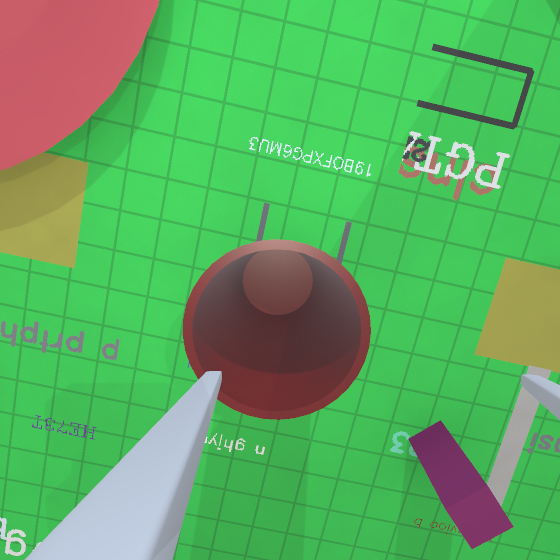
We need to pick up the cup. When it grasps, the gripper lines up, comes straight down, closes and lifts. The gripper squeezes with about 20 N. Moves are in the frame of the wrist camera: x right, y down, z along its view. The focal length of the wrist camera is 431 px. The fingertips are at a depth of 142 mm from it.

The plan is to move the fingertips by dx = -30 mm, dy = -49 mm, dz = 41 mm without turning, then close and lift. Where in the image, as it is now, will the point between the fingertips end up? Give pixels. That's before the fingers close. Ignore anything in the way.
(280, 239)

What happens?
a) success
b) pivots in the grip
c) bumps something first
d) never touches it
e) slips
e
